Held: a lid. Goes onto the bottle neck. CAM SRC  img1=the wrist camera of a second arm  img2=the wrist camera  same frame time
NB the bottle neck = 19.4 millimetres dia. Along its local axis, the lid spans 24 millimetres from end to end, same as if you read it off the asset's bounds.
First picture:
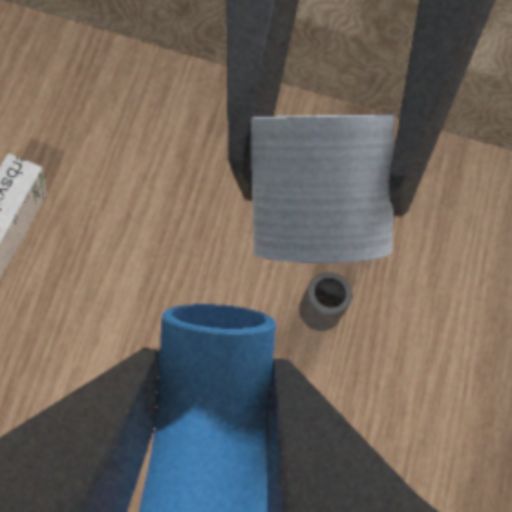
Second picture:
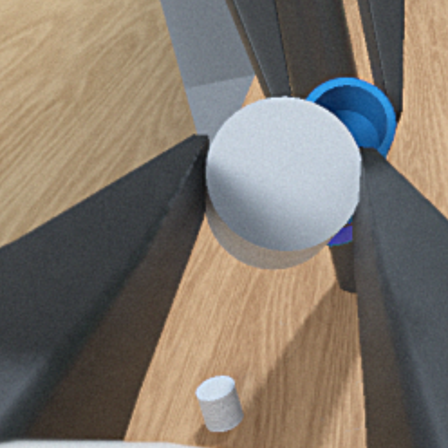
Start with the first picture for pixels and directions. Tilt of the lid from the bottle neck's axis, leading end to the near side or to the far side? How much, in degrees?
Near side, 1.1 degrees

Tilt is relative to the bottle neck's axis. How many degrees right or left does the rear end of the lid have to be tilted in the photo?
5.5° right.

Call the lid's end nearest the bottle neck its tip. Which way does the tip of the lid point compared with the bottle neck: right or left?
Right

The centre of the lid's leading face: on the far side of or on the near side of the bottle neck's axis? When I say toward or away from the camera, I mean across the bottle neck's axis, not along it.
Far side

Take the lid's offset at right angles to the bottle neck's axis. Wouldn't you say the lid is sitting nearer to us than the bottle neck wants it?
No

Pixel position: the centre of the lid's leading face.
(322, 252)

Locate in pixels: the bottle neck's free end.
(219, 316)

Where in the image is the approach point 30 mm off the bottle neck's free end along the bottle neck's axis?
(232, 136)

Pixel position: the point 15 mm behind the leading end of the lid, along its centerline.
(322, 169)

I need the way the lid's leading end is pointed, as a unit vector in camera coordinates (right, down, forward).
[0.02, 0.98, 0.19]

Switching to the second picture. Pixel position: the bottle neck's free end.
(347, 122)

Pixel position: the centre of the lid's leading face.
(272, 201)

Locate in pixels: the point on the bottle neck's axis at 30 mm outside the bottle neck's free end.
(358, 73)

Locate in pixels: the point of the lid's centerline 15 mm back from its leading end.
(280, 184)

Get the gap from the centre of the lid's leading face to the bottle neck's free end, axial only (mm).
10 mm

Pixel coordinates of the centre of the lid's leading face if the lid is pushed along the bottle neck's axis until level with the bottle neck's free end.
(273, 211)

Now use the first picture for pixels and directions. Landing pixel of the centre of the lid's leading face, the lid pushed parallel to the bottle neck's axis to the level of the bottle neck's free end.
(317, 304)
